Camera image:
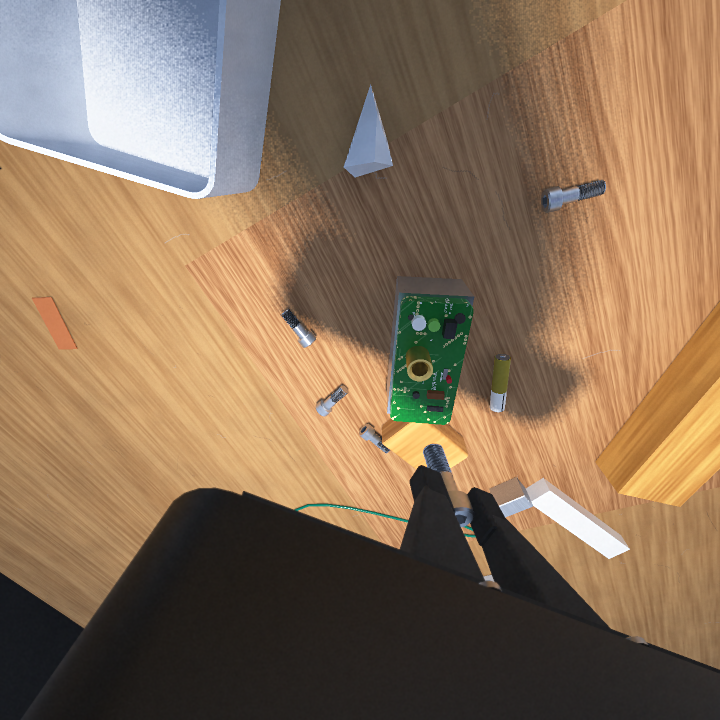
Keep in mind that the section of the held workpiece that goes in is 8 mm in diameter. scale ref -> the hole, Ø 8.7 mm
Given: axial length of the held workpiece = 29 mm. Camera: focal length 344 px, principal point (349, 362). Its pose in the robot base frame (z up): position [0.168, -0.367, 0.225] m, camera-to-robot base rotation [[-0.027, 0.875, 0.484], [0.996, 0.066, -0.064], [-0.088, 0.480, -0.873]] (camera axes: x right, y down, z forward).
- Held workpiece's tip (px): (432, 449)
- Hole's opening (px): (420, 370)
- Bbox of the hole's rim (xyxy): [411, 363, 428, 377]
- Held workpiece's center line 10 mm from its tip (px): (439, 471)
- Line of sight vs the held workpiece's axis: 52.8 degrees
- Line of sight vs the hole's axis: 30.5 degrees
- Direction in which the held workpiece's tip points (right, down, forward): [-0.07, -0.59, 0.81]
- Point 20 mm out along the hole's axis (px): (423, 391)
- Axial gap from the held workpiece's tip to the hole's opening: 59.8 mm
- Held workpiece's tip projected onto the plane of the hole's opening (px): (419, 372)
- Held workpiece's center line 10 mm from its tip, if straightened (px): (435, 468)
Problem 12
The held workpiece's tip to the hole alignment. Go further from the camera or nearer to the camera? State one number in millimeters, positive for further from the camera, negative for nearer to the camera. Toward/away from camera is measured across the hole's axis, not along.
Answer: -0.8
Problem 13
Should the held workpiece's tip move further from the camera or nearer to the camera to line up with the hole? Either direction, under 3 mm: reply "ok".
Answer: ok
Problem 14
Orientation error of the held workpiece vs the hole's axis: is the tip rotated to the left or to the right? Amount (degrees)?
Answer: Left, 7.3 degrees
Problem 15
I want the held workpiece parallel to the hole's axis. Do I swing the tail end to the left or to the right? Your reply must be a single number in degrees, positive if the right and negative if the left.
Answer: -7.3
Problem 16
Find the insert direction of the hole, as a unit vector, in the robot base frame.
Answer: [0.00, 0.00, -1.00]
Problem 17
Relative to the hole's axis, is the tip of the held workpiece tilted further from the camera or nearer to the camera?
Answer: Nearer
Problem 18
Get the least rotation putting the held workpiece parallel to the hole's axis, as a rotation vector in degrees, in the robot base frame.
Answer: [10, -7, 0]
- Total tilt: 11.8 degrees
